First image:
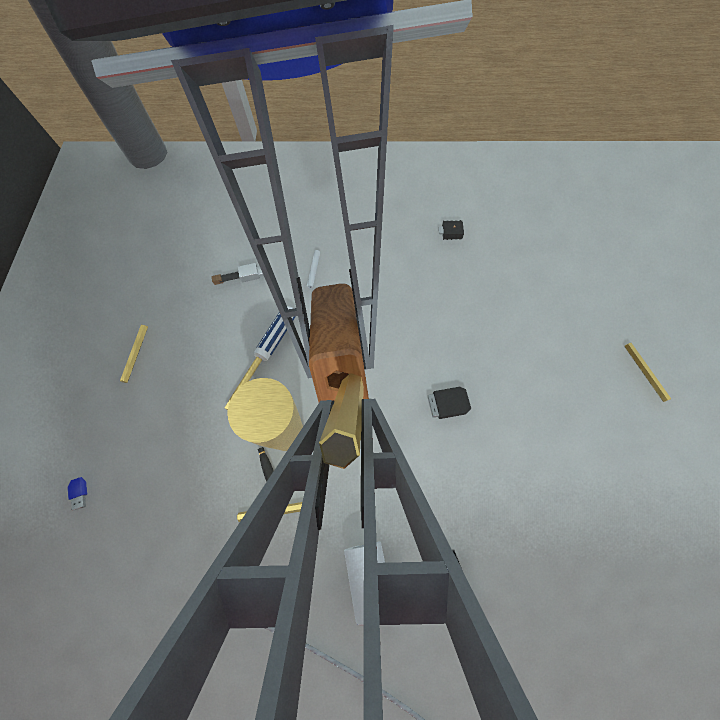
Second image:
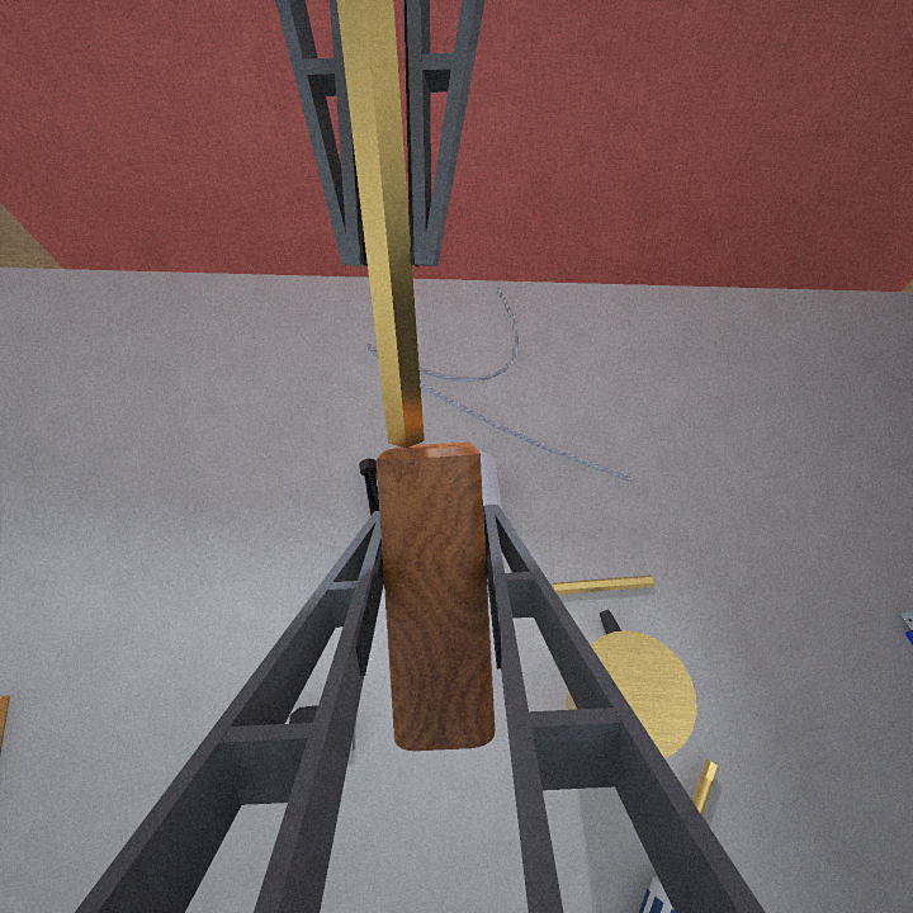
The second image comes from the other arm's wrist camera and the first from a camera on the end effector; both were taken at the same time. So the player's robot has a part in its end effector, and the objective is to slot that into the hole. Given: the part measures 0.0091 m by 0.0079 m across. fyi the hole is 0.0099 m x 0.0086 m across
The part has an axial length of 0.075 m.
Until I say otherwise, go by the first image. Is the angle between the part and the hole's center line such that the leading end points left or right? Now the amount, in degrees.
4 degrees right

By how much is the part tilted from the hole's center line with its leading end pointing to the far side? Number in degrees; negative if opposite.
29

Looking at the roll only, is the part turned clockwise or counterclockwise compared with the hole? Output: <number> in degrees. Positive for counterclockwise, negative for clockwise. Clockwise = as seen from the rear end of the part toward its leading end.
4

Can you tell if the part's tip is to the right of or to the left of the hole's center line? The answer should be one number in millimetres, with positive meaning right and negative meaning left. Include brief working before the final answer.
Leading end at (352, 383), hole at (338, 381)
Gap along the axis ≈ 2.1 mm
Pushed straight in, it lands at (352, 380)
Its miss has a component of 14.1 px right
Scale that way ≈ 2.47 px/mm
Offset = 14.1 / 2.47 = 5.7 mm
Final answer: 5.7
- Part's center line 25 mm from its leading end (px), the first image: (350, 397)
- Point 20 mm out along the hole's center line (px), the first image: (340, 416)
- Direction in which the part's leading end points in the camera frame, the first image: [0.02, -0.12, 0.99]
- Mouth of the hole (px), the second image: (432, 446)
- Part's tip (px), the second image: (406, 438)
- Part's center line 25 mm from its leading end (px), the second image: (396, 329)
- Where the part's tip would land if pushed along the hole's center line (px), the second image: (407, 448)

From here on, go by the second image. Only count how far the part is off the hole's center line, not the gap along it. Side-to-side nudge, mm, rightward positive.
5.6 mm

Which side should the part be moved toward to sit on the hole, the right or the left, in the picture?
right

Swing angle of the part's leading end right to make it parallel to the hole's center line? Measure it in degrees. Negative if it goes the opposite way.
-1
